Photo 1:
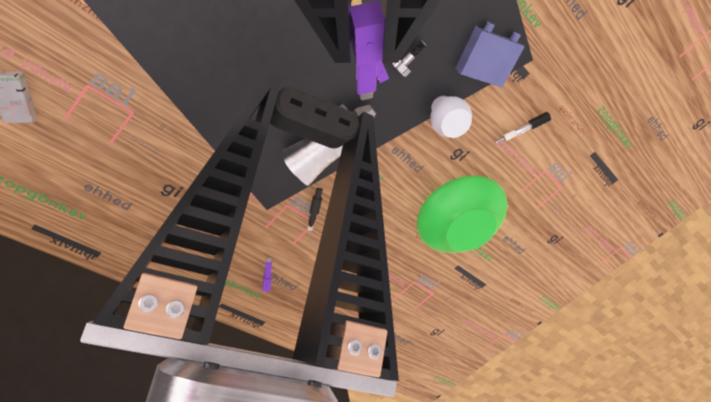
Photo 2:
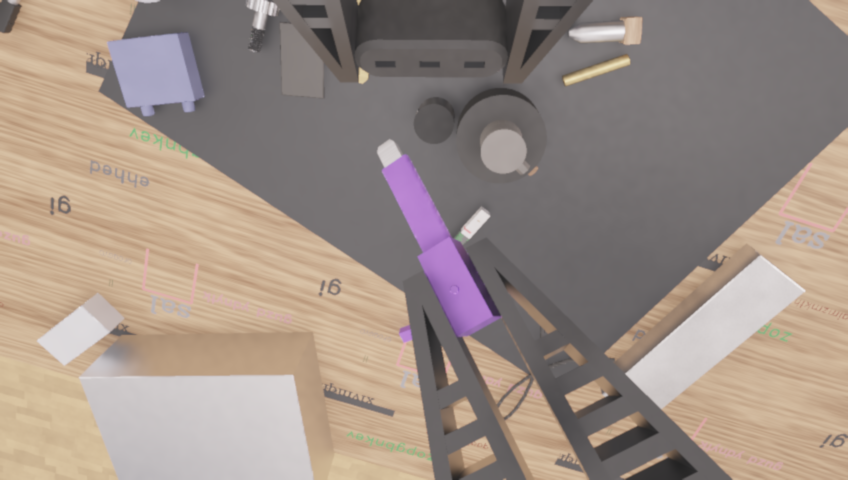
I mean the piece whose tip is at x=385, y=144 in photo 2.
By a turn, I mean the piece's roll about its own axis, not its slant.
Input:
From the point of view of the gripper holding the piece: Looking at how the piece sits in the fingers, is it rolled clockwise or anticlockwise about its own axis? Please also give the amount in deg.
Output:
Anticlockwise, 14°
